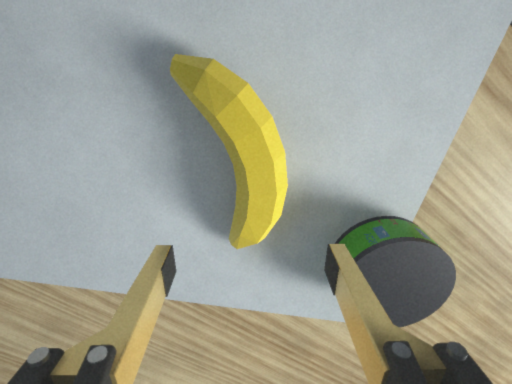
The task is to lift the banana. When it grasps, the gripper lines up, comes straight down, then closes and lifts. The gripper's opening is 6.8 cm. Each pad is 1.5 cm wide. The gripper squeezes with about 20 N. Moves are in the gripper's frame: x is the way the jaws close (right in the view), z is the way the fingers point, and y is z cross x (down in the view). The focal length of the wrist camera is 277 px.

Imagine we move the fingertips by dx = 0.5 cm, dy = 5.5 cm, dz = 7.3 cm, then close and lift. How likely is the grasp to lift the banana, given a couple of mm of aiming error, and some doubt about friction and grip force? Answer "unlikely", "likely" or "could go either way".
unlikely
